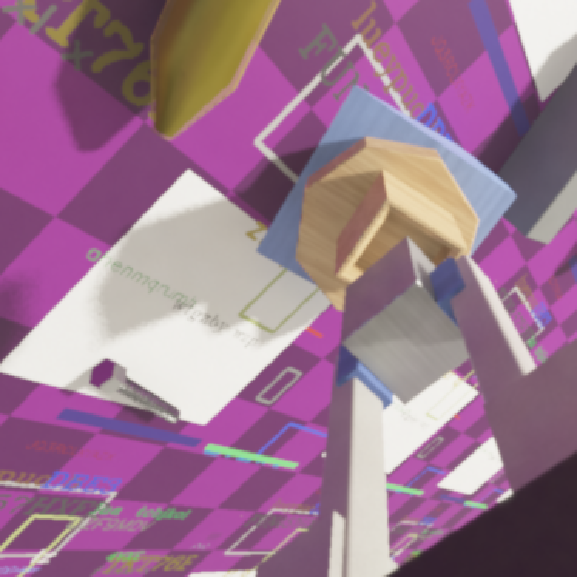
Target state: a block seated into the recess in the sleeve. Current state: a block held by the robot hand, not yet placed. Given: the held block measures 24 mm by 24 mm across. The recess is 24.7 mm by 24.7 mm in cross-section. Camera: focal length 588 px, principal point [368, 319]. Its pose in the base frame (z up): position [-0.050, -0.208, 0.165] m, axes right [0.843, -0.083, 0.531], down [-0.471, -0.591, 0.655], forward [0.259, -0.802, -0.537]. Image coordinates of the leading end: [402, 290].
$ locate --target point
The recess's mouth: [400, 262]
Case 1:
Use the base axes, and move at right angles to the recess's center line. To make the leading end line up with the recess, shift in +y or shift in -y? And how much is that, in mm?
-y, 0.1 mm
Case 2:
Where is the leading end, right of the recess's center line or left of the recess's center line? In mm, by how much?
left, 1.2 mm
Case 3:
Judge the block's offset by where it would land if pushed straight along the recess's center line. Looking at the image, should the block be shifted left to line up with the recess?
No
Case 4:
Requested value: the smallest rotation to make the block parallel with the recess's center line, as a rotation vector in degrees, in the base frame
[3, 1, 1]
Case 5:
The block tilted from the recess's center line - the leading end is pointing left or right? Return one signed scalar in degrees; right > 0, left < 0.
+0.5
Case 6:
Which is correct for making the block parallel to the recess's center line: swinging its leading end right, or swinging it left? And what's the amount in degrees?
left, 0.5°
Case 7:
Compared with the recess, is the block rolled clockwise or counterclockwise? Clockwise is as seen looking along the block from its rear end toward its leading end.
clockwise
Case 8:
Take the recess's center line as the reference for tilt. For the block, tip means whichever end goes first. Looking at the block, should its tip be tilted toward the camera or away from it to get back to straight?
toward
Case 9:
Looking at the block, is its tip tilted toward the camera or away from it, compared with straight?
away
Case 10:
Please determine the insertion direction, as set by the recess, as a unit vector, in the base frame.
[0.43, -0.44, -0.79]
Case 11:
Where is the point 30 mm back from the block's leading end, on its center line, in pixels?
[408, 334]
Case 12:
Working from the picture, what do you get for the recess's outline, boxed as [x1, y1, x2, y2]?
[349, 212, 453, 308]
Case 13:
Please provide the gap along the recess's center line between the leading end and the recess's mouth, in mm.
22.2 mm
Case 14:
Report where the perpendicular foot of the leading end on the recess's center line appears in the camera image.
[406, 290]
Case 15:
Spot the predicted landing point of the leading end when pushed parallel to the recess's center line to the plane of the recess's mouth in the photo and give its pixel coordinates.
[397, 262]
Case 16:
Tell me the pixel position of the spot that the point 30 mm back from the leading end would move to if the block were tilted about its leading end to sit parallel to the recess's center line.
[410, 340]
